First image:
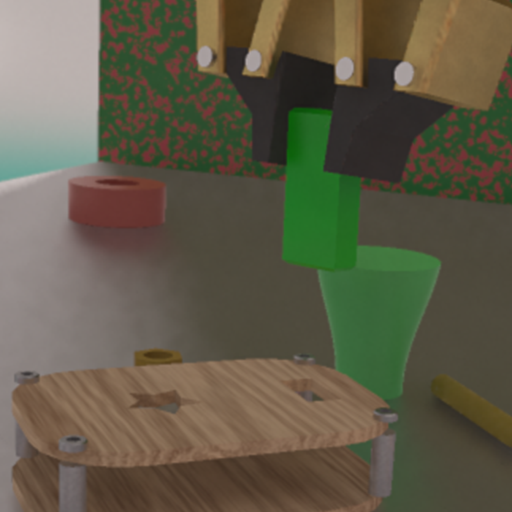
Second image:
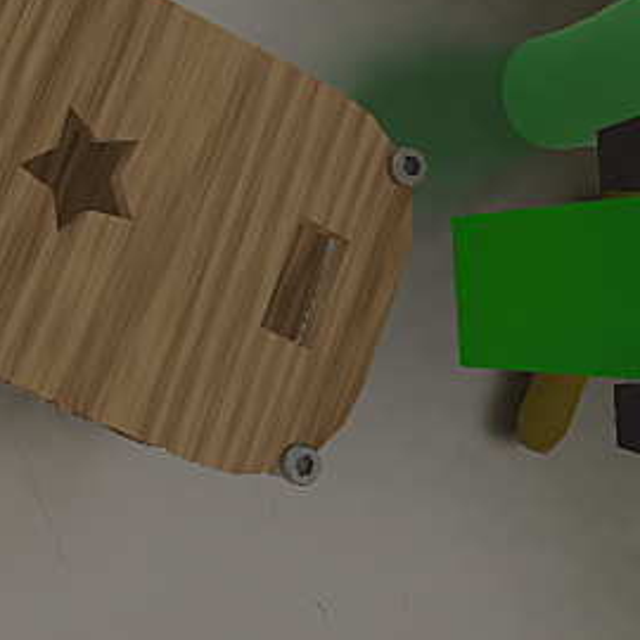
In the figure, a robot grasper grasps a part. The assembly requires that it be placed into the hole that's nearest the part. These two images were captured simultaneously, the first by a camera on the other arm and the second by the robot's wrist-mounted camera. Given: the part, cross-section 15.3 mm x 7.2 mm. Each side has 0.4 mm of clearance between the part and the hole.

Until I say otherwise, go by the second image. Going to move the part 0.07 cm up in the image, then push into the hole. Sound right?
Not yet. Turn the part 24 degrees clockwise, as seen from its back end. Then make that move, and guide it straight in.
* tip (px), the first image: (318, 266)
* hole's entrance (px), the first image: (309, 389)
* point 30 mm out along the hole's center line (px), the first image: (317, 260)
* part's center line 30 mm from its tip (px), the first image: (325, 129)
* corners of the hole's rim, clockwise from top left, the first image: (279, 380), (311, 378), (341, 399), (308, 401)
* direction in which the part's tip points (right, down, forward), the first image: [-0.06, 0.97, 0.22]
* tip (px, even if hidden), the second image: (477, 291)
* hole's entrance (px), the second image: (306, 282)
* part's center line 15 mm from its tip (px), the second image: (615, 288)
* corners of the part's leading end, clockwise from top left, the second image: (451, 226), (493, 227), (502, 355), (459, 356)
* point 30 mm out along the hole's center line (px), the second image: (489, 285)
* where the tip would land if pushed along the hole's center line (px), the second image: (303, 287)
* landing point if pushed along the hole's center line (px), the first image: (310, 390)
